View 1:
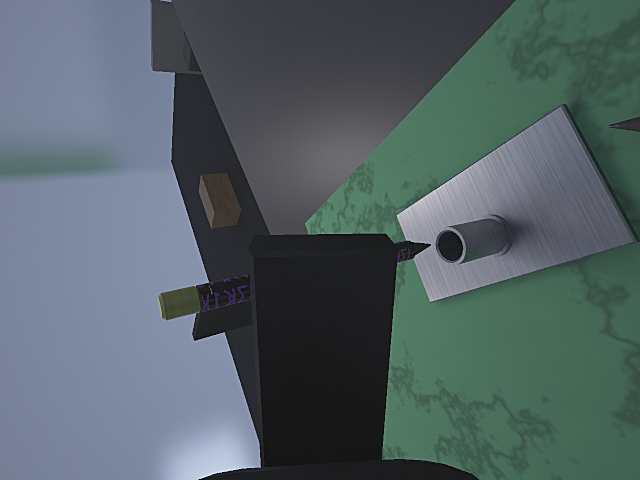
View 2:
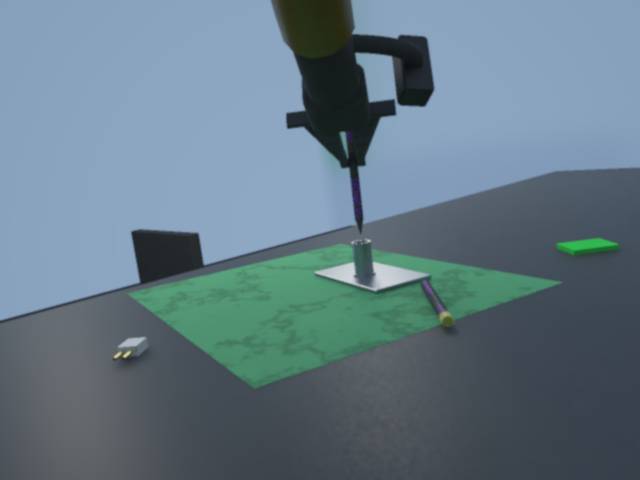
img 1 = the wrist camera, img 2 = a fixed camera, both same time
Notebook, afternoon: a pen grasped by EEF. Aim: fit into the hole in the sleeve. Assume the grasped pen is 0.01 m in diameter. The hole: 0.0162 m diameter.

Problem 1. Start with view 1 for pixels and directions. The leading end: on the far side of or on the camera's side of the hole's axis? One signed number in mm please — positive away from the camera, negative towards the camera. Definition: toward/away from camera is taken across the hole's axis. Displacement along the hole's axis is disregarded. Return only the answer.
+5.8
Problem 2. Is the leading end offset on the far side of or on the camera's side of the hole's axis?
Far side
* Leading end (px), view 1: (430, 244)
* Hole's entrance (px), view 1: (448, 246)
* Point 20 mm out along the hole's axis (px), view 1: (422, 253)
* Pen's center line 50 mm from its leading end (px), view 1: (356, 261)
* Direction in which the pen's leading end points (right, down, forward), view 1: [0.85, -0.16, 0.50]
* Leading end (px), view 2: (360, 234)
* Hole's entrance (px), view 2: (361, 241)
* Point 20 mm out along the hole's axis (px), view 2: (359, 223)
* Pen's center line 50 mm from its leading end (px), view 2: (356, 190)
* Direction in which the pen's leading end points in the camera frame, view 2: [0.12, 0.98, 0.17]
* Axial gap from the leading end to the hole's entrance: 6.9 mm
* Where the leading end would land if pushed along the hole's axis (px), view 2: (361, 240)
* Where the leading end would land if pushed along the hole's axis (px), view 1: (439, 242)
